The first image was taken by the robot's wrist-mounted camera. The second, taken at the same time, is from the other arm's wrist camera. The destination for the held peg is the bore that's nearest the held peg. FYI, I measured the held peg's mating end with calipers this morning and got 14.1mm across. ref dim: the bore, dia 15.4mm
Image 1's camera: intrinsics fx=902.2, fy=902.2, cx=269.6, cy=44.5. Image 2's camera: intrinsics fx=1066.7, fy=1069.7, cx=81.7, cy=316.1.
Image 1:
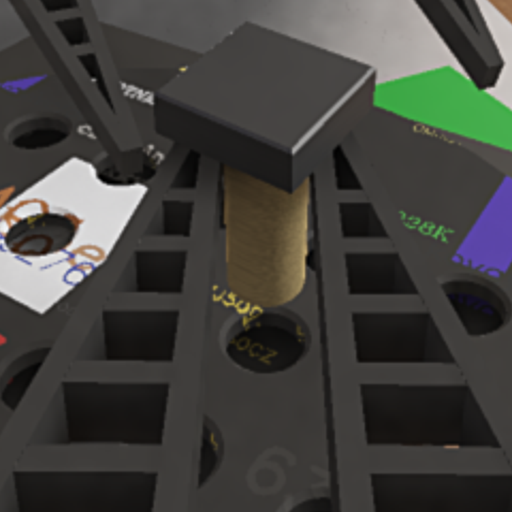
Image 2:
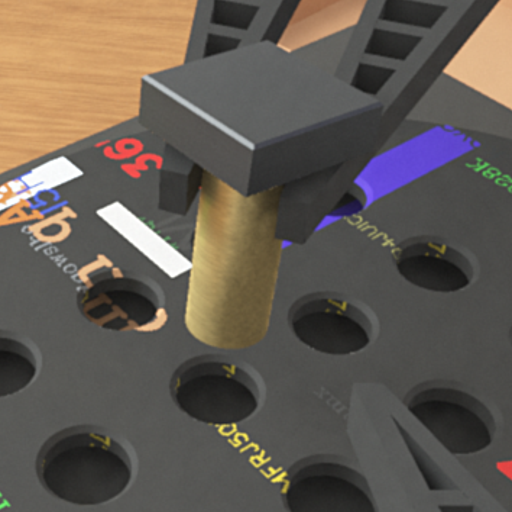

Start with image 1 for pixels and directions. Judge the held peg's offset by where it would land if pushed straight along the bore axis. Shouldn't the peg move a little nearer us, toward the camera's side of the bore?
No

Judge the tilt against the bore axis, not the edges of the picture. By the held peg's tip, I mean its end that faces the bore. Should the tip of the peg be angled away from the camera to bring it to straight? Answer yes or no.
no

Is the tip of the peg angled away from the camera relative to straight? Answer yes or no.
yes

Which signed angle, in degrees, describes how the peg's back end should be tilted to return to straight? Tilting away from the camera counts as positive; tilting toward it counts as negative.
+5.9°
